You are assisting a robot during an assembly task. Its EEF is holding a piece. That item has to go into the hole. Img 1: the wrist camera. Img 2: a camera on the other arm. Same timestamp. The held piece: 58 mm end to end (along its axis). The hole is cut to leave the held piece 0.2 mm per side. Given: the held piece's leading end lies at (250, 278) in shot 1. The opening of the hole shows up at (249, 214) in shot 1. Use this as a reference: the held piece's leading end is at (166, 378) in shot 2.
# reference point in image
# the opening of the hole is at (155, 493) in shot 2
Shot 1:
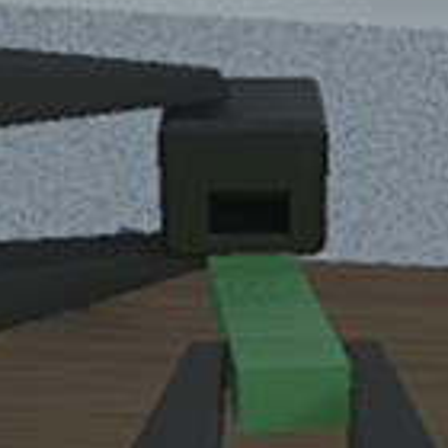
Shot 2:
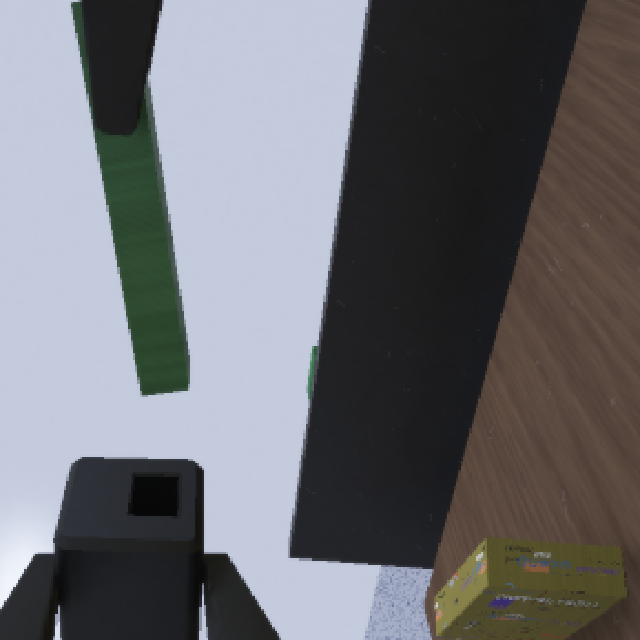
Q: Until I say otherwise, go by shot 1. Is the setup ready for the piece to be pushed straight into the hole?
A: Not yet. Tilt the piece's rear end 5.1° left and 9.7° away from the camera, pivoting on its tip. Shift the piece 1.8 mm towards the camera. Then push it straight in.
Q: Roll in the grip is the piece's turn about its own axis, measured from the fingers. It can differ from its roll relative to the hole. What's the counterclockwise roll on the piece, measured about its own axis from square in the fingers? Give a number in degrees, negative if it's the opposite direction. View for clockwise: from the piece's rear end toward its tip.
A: 0.8
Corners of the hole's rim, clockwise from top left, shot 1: (209, 193), (288, 192), (288, 236), (210, 236)
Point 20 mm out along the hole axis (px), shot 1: (249, 259)
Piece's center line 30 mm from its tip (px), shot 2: (137, 201)
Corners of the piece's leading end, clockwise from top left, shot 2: (145, 368), (190, 361), (189, 389), (141, 396)
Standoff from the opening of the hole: 23.9 mm
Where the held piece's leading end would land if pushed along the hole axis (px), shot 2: (165, 493)
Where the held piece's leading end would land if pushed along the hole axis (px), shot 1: (249, 224)
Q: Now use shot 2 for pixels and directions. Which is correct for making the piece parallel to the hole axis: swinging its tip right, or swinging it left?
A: Left
